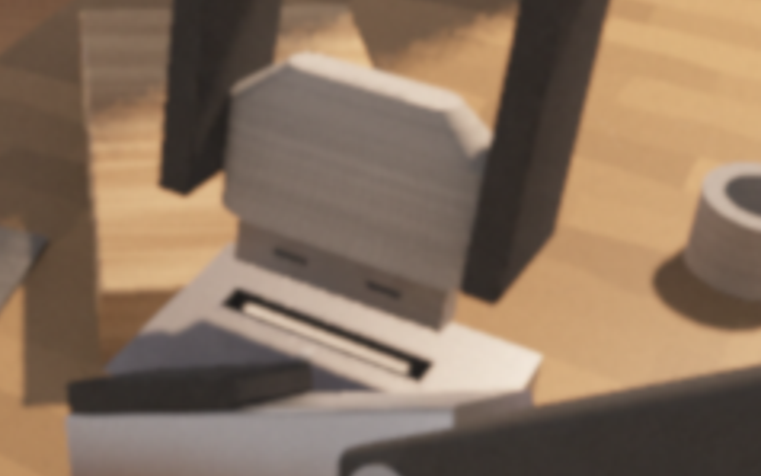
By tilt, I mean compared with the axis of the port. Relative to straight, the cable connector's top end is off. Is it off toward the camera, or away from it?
away
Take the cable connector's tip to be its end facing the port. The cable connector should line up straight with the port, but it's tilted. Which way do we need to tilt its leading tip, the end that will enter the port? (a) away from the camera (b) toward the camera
a
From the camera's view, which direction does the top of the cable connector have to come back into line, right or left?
Left
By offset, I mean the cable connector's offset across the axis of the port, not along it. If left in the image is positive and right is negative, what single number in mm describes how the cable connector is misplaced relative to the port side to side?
-1.6 mm
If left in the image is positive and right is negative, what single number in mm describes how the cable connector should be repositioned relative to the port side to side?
+1.6 mm
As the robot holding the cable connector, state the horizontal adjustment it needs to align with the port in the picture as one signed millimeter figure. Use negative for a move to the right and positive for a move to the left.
+1.6 mm
